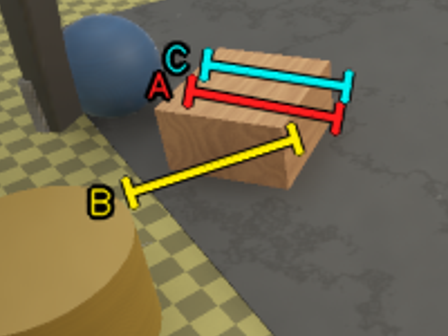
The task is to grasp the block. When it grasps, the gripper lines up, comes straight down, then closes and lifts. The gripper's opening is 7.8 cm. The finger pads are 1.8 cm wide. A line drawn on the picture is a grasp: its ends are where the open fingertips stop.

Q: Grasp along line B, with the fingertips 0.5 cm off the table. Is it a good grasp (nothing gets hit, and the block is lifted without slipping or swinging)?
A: No.
